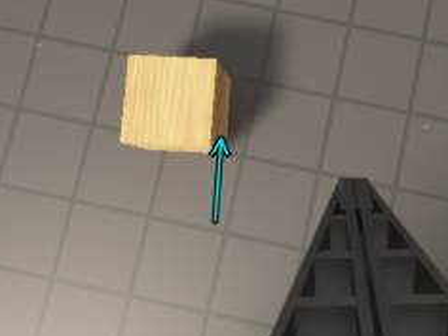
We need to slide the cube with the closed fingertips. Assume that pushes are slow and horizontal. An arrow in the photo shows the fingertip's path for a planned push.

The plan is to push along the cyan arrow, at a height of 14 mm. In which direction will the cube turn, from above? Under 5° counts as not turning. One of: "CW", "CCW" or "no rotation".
CCW
